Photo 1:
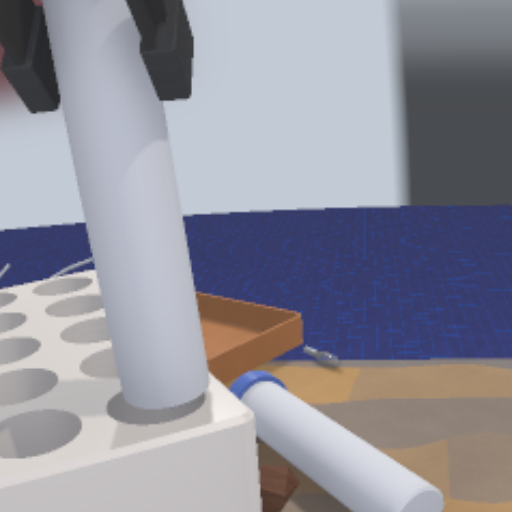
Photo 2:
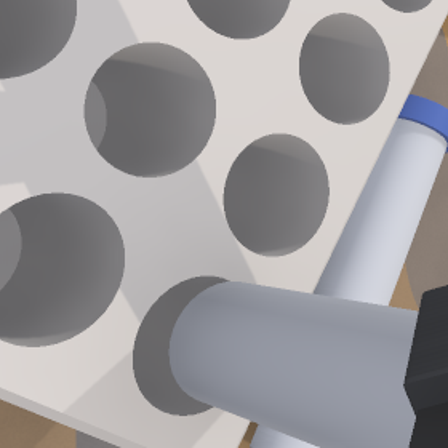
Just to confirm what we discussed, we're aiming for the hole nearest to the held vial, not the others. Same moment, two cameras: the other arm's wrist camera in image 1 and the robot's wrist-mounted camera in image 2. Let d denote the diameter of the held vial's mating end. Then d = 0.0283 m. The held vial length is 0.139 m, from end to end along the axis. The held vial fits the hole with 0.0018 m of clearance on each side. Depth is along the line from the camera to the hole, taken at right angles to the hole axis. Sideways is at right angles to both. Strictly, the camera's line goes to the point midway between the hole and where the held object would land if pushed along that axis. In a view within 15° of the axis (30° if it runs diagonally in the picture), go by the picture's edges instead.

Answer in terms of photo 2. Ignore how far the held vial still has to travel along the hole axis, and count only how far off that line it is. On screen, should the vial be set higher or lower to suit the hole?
lower

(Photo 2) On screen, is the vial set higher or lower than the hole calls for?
higher

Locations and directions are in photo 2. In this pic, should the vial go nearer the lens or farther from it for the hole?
Nearer

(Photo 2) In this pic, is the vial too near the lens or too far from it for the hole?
Too far

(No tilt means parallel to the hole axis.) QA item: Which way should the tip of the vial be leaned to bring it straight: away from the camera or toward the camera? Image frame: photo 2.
The tip should be leaned 4° toward the camera.
